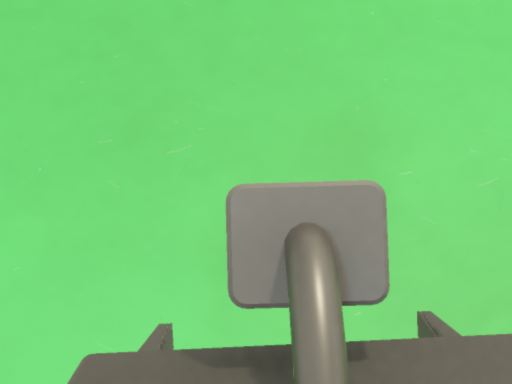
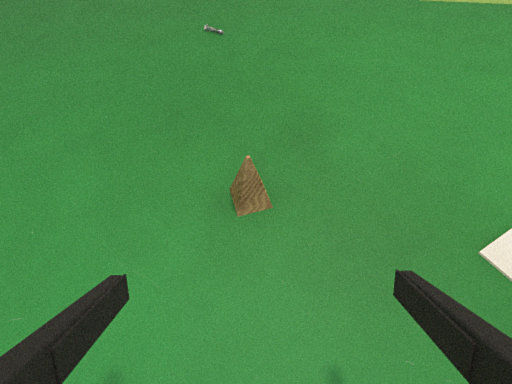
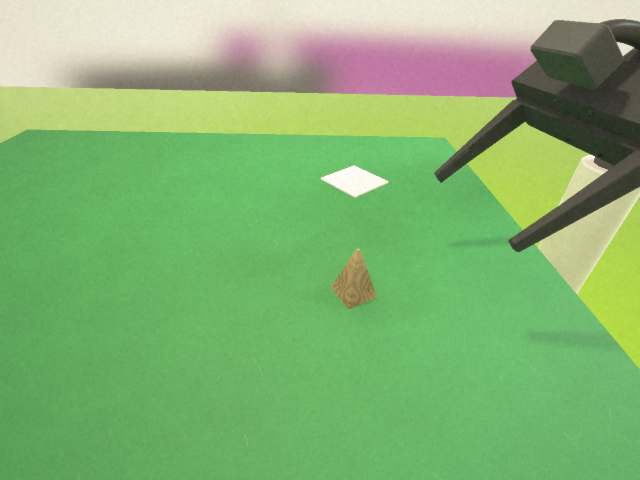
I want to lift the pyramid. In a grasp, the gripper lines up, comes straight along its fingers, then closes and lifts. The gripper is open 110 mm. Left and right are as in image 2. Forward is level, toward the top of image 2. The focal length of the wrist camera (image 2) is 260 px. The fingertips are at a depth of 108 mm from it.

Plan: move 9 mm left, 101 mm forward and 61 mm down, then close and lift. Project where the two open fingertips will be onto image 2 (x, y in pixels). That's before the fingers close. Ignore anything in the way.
[183, 190] and [314, 187]

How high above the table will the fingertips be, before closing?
15 mm

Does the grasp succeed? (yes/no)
yes

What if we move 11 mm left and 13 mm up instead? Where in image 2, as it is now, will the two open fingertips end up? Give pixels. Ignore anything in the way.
[84, 274] and [377, 270]

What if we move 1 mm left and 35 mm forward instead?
[148, 215] and [369, 211]
